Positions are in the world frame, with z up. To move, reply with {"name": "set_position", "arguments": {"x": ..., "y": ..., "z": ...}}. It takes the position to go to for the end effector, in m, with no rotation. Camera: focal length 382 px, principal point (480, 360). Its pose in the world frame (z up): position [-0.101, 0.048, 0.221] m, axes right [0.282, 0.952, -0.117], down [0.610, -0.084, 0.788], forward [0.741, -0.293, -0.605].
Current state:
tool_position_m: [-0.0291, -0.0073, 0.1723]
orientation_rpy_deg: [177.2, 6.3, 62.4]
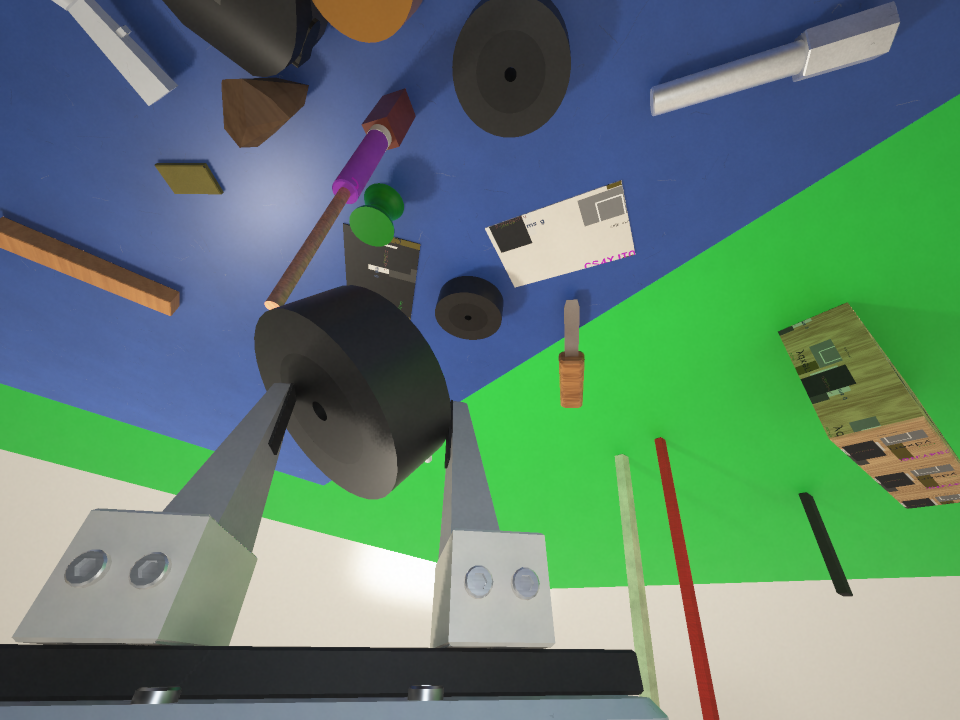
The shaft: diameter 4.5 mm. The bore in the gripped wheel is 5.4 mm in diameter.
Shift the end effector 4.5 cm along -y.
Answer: {"name": "set_position", "arguments": {"x": -0.0291, "y": -0.0523, "z": 0.1723}}

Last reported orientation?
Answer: [177.2, 6.3, 62.4]
